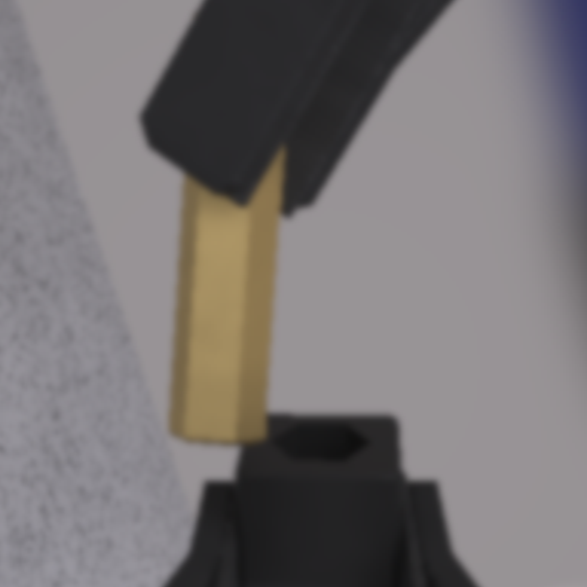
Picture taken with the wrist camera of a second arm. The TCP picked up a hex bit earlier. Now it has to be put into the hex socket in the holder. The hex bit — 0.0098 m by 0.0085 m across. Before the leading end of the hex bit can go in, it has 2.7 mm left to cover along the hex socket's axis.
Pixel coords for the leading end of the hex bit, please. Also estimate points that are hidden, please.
(215, 440)
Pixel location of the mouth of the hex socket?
(320, 441)
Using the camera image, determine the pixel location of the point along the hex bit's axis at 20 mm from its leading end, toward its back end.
(228, 238)
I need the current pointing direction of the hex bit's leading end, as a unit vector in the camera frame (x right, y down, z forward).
[-0.07, 1.00, 0.06]
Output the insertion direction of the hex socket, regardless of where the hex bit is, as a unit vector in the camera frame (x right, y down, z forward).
[0.00, 0.93, 0.36]
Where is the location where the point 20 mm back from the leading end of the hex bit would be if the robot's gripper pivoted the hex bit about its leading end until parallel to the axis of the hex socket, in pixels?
(208, 244)
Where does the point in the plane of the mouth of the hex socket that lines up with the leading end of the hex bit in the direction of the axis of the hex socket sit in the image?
(216, 464)
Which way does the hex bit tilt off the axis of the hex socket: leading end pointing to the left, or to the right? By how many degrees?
Left, 5 degrees
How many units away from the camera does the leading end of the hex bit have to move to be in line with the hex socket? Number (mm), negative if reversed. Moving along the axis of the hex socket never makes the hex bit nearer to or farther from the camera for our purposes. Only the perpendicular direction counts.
+5.0
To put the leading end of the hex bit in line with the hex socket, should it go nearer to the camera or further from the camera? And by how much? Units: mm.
Further, 5.0 mm
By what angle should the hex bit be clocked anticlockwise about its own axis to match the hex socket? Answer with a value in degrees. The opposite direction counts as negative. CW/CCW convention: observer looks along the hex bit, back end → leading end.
+2
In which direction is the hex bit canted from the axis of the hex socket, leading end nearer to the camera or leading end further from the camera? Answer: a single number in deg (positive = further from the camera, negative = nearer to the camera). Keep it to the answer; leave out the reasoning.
-17
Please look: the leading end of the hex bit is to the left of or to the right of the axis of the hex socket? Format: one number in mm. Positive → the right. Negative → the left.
-10.7
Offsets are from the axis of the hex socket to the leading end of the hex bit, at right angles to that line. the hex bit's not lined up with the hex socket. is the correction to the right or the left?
to the right
